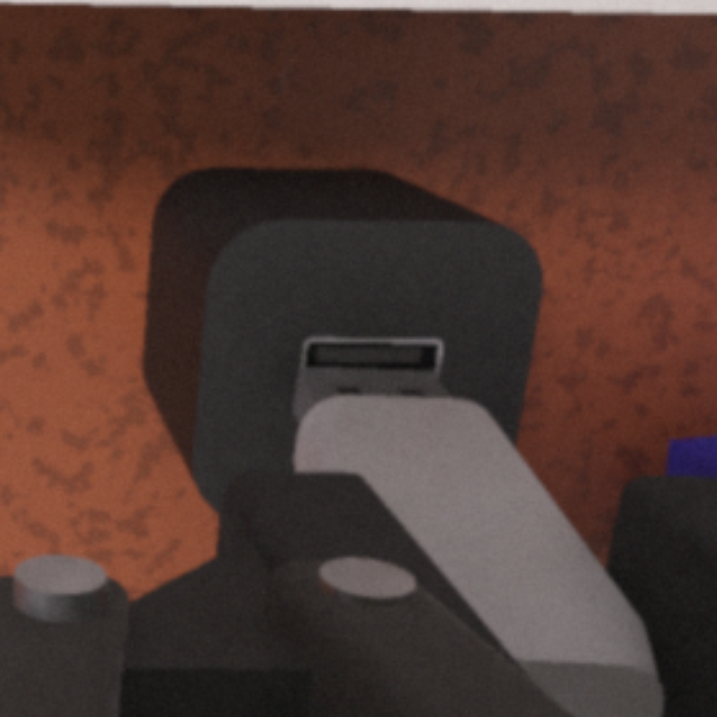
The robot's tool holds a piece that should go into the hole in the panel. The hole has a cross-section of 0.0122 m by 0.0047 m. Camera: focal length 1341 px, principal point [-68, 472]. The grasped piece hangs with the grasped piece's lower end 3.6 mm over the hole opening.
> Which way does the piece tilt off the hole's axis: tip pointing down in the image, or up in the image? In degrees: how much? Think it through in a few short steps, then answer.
Tip at [362, 391]
30 mm back along its center line: [449, 551]
If it were straight, that would be at [490, 519]
The difference has a component of 34.4 px down in the image
At about 13.24 px/mm, that's 34.4 / 13.24 = 2.6 mm
Its rear end leans asin(2.6 / 30) = 5° that way, so its tip points up in the image
=> up, 5 deg

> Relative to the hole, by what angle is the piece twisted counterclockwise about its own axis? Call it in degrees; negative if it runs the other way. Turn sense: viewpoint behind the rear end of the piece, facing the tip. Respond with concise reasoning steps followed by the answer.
Across its tip, its midline runs from [295, 388] to [430, 393]
Matched to the hole, that would run from [295, 388] to [430, 393]
So it's rolled about 0°
=> 0

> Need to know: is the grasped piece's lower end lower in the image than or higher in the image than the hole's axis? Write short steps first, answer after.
Tip at [362, 391], hole at [370, 366]
Gap along the axis ≈ 3.6 mm
Pushed straight in, it lands at [351, 379]
Its miss has a component of 13.1 px down in the image
Scale that way ≈ 10.4 px/mm
Offset = 13.1 / 10.4 = 1.3 mm
=> lower

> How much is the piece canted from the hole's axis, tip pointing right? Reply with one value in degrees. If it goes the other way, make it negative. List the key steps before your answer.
Tip at [362, 391]
30 mm back along its center line: [449, 551]
If it were straight, that would be at [490, 519]
The difference has a component of 34.4 px left
At about 14.26 px/mm, that's 34.4 / 14.26 = 2.4 mm
Its rear end leans asin(2.4 / 30) = 5° that way, so its tip points right
=> 5
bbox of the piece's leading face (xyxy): [292, 365, 434, 416]
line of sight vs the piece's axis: 25 deg
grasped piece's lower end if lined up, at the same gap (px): [382, 377]
